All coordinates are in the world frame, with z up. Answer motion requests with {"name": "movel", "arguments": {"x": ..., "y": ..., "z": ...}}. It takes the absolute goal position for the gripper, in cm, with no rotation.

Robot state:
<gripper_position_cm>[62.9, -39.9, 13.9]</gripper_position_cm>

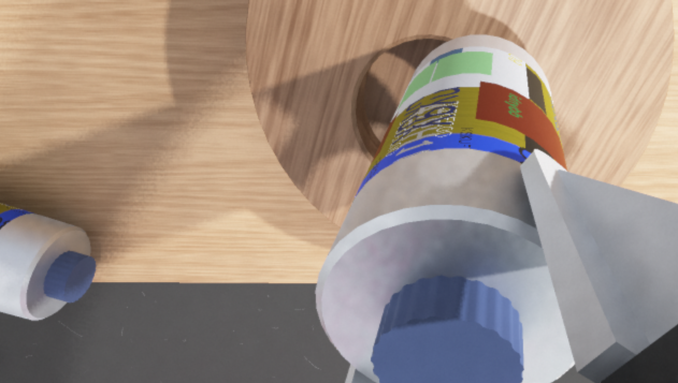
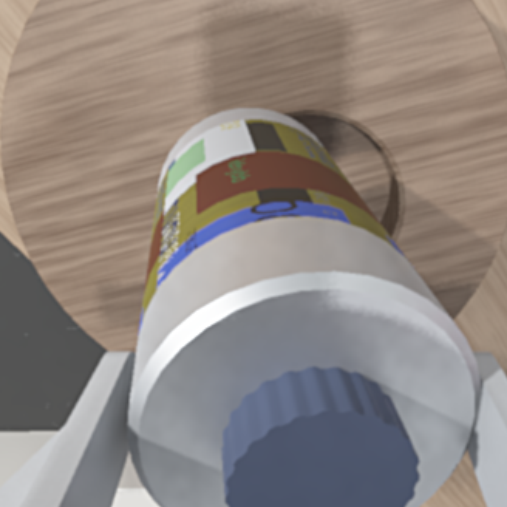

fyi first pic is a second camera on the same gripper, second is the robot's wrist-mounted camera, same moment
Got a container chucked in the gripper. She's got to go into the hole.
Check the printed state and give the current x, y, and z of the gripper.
[62.9, -39.9, 13.9]
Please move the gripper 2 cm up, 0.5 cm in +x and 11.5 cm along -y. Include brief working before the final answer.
Now at [62.9, -39.9, 13.9]
Move by [0.5, -11.5, 2.0]
x: 62.9 + 0.5 = 63.4
y: -39.9 - 11.5 = -51.4
z: 13.9 + 2.0 = 15.9
Answer: {"name": "movel", "arguments": {"x": 63.4, "y": -51.4, "z": 15.9}}
